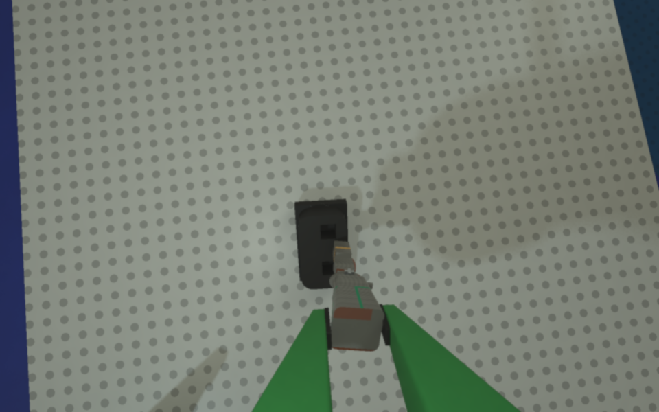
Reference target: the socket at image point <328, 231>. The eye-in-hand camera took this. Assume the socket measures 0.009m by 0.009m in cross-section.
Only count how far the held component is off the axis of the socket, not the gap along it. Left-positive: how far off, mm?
-5.5 mm
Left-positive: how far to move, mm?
5.5 mm
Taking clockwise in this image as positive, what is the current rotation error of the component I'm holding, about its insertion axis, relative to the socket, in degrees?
+9°
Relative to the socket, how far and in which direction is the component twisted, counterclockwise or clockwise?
It's twisted 9° clockwise.
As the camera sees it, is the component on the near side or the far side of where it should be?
the far side
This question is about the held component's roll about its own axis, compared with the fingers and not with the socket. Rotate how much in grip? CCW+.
+9°
